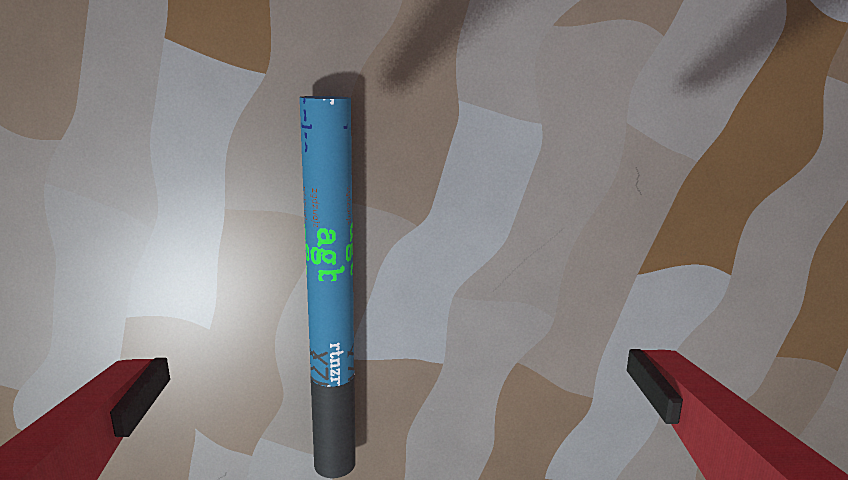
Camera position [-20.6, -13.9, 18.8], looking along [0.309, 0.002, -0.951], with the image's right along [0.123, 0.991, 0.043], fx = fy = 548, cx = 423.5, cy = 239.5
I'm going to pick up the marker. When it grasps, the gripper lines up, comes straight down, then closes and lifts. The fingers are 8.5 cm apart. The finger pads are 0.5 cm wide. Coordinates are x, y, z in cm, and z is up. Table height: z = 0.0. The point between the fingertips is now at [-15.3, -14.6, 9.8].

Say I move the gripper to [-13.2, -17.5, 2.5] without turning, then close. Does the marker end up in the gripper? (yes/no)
no

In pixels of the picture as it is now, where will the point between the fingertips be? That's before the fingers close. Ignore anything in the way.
[320, 314]

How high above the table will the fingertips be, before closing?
2.5 cm
